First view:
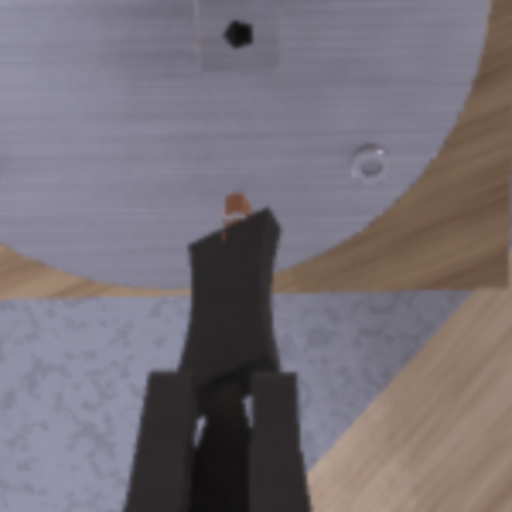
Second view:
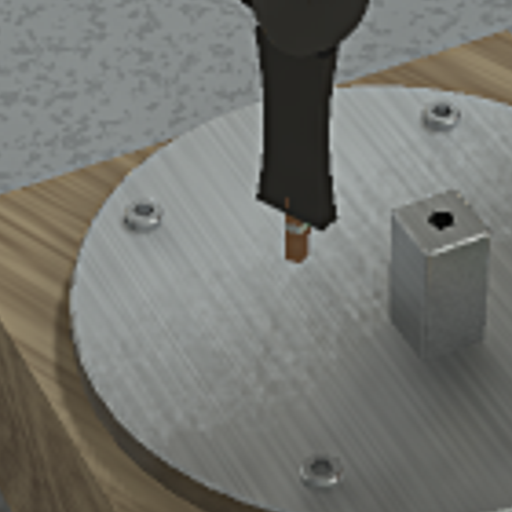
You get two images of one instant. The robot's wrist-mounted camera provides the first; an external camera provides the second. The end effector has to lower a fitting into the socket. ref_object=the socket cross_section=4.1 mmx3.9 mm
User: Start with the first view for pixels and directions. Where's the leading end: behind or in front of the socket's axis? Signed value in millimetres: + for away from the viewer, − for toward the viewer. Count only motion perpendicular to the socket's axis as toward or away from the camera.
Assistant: 22.5
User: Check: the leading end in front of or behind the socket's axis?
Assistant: behind
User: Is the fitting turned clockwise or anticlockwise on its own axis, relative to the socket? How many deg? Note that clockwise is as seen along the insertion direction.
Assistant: Unclear from this view: probably between 0° and 31° anticlockwise. A closer look or another angle would help.
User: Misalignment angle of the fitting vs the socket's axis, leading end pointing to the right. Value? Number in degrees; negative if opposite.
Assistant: 0
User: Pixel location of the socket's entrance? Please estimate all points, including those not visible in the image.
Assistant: (238, 34)
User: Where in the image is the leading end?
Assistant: (236, 203)
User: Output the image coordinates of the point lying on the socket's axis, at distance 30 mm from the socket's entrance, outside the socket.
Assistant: (231, 134)
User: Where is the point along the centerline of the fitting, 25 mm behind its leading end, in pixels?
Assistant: (230, 311)
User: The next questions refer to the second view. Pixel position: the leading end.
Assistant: (296, 255)
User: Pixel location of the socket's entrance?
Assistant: (441, 220)
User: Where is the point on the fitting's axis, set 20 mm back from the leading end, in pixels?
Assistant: (296, 146)
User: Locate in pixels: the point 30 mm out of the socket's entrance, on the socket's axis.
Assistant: (448, 55)
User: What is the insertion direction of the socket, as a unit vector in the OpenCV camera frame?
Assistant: [0.01, 0.78, 0.63]
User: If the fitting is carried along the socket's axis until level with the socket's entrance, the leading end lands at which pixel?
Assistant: (296, 265)
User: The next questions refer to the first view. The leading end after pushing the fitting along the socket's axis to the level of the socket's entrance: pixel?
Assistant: (237, 196)
